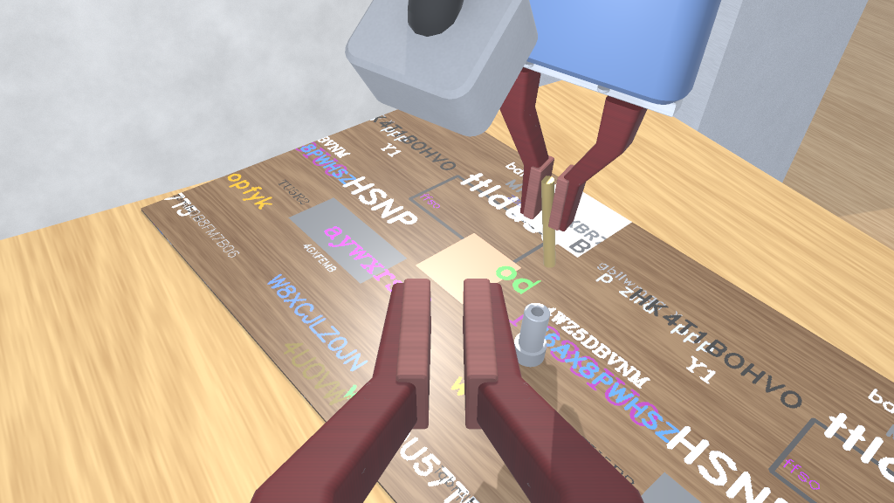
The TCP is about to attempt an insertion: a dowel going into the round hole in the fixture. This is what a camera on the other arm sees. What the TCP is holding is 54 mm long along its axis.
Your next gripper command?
Tilt the dowel's upper end 10° to the right and 3° further from the camera, pivoting on its tip. Move the dowel 1.1 mm to the left and 26.6 mm nearer to the camera. Then push it straight in.
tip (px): [549, 263]
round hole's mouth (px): [537, 311]
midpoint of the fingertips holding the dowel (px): [546, 216]
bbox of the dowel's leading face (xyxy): [543, 259, 555, 267]
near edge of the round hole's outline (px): [536, 316]
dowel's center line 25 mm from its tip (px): [548, 227]
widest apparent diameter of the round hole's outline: 13 px
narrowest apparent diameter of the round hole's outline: 9 px
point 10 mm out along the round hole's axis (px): [540, 297]
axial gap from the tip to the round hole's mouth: 9.6 mm
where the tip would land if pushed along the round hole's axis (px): [546, 277]
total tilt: 10°
